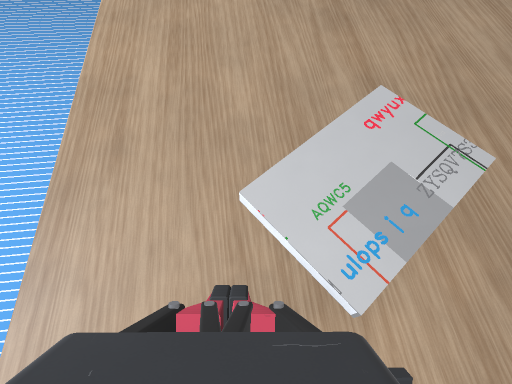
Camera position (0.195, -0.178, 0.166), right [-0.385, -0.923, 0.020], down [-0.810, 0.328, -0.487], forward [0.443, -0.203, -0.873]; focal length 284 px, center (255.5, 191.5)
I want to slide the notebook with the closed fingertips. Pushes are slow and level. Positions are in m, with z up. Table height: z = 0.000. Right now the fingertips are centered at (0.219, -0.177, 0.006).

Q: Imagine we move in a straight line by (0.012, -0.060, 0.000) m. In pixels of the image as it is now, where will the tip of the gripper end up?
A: (320, 242)

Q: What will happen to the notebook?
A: It slides along with almost no turn.
